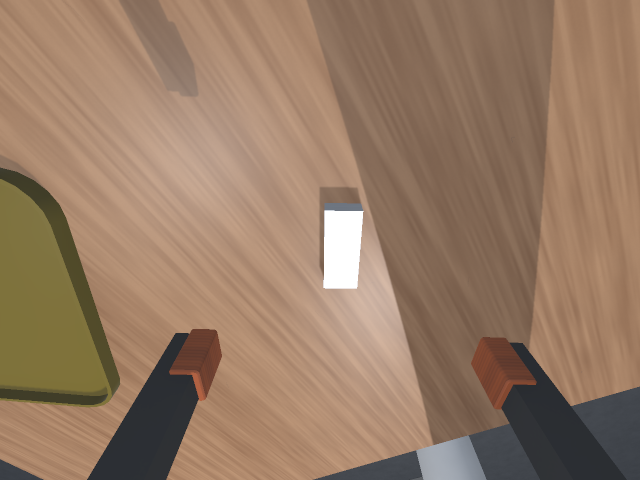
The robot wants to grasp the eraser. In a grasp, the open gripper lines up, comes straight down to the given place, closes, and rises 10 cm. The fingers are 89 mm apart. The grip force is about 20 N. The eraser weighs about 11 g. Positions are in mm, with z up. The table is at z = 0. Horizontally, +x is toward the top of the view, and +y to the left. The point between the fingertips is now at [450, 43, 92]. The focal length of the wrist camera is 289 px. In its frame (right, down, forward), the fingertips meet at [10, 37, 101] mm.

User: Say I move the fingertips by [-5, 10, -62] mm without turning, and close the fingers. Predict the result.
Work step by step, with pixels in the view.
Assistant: Open fingertips: [240, 261] and [403, 265]
Their height above the table: 31 mm
Way in: clear.
Between the pads: nothing. They close 19 mm short of it.
Answer: The fingers miss it, and close on air.
